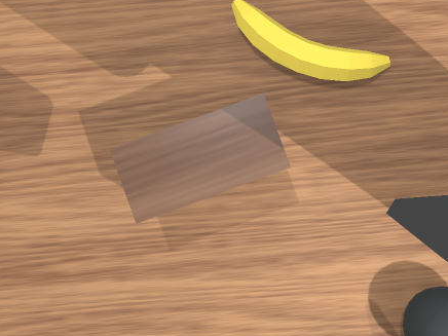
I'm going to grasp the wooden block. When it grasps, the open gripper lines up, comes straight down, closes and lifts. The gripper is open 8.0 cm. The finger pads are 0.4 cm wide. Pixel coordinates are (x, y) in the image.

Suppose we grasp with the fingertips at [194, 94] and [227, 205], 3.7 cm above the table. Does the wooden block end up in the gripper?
Yes.
